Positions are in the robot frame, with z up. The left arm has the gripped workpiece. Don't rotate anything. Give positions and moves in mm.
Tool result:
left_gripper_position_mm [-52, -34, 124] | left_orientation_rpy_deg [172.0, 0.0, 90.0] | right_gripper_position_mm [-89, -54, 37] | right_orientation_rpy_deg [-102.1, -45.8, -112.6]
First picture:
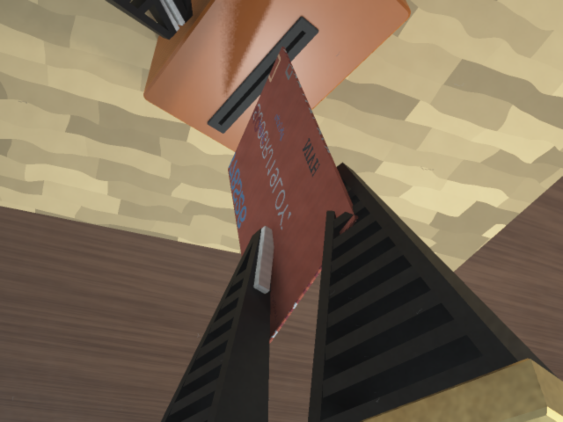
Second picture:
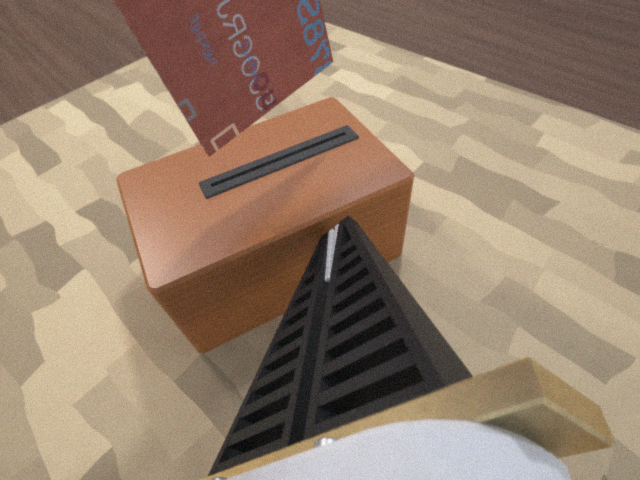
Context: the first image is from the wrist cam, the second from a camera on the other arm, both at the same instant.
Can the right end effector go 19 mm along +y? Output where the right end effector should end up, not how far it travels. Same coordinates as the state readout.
[-89, -35, 37]
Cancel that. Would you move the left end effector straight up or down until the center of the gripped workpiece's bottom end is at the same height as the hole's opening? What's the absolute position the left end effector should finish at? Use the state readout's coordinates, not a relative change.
[-52, -34, 101]
